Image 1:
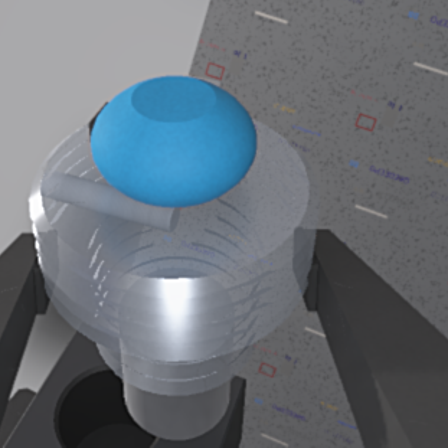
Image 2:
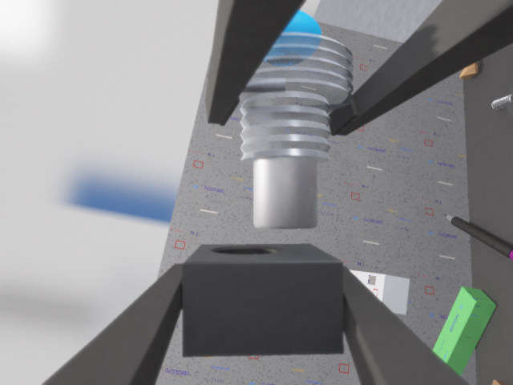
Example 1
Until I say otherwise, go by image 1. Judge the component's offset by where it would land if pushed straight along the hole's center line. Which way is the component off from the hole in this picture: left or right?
right
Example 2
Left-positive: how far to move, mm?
16.8 mm
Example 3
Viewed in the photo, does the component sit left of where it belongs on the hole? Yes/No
No
